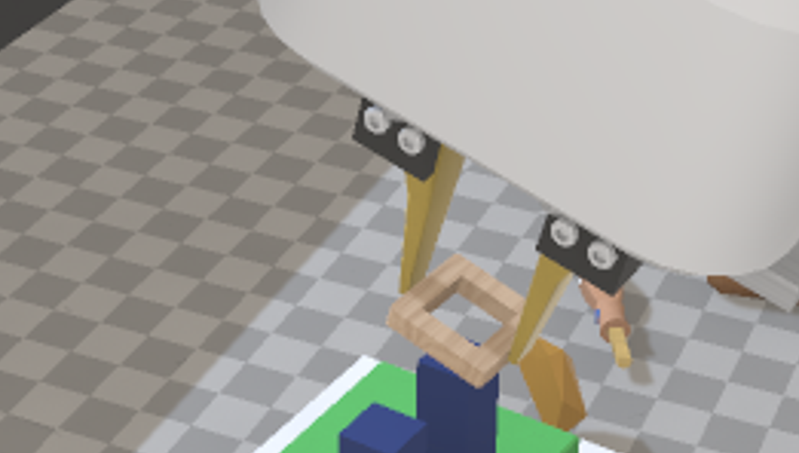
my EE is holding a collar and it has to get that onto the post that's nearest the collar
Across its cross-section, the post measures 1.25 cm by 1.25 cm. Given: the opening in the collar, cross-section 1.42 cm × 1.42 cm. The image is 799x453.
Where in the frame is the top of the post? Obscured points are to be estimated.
[458, 356]
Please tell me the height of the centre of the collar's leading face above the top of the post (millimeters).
8.5
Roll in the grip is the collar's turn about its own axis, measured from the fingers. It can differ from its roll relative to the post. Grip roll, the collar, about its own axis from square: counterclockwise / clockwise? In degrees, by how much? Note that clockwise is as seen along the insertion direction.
3.2° clockwise
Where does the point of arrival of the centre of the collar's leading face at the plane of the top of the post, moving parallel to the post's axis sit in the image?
[463, 362]
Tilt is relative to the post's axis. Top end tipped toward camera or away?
toward
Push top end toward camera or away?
away
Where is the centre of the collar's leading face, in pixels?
[464, 327]
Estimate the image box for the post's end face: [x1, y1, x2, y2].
[417, 332, 500, 381]
